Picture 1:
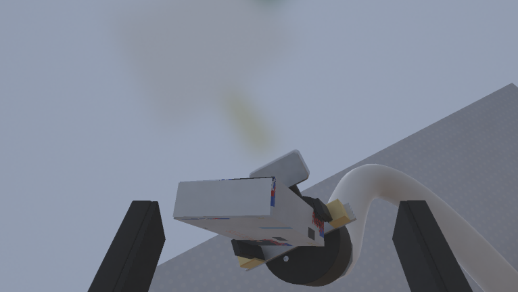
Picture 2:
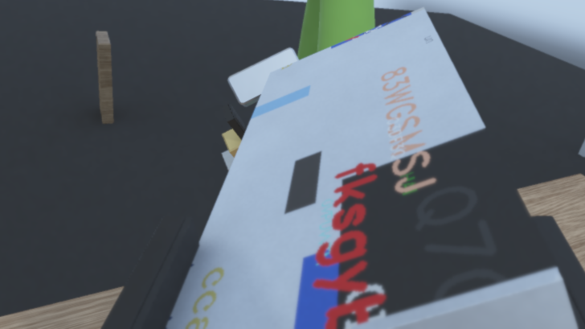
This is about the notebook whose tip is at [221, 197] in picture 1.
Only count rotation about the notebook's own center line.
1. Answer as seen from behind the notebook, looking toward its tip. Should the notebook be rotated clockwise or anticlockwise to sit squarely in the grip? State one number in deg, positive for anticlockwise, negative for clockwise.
-24
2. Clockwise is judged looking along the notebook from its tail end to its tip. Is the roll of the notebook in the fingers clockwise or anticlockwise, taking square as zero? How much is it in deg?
Anticlockwise, 24 degrees
